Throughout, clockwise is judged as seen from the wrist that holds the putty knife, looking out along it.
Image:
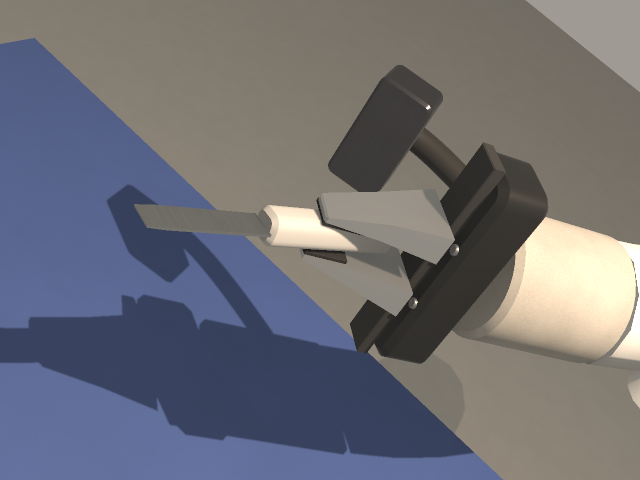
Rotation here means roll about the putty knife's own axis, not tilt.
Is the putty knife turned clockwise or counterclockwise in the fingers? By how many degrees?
clockwise, 11°

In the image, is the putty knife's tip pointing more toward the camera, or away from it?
toward
